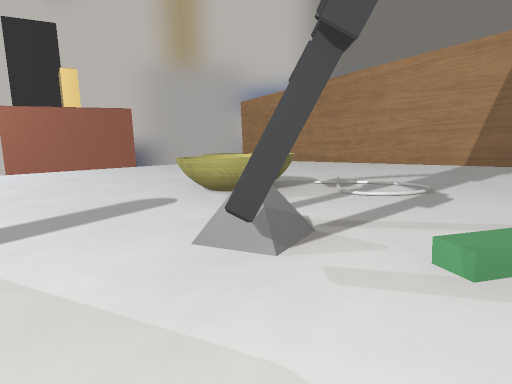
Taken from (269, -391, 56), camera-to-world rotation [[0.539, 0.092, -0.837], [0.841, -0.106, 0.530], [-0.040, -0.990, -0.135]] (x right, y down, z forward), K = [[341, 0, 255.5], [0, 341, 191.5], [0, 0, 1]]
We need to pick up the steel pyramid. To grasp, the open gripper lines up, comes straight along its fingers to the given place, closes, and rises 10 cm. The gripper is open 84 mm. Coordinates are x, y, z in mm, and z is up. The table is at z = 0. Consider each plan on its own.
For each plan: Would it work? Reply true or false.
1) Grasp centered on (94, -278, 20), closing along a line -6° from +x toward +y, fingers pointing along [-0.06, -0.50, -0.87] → false
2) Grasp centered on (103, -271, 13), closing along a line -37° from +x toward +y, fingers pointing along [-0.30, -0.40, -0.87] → false
